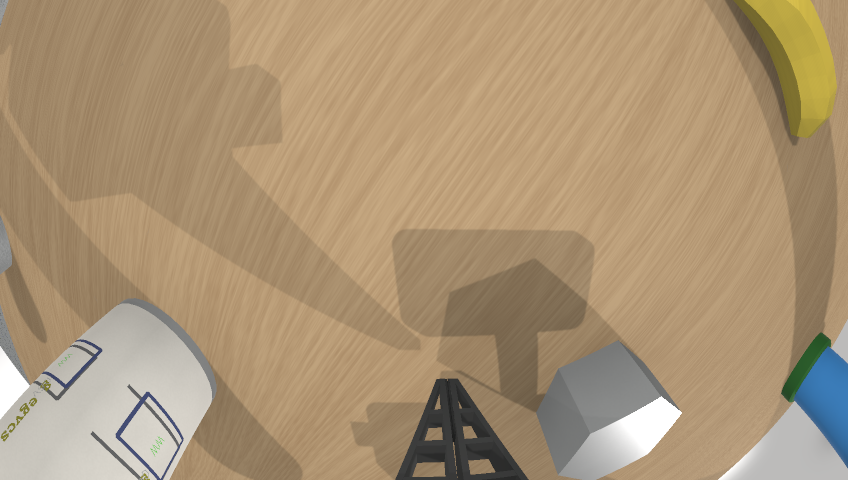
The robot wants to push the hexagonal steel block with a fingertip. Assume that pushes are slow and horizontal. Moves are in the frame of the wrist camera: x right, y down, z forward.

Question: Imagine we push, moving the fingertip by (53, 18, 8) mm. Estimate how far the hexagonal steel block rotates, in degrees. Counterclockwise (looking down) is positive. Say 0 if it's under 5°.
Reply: 0
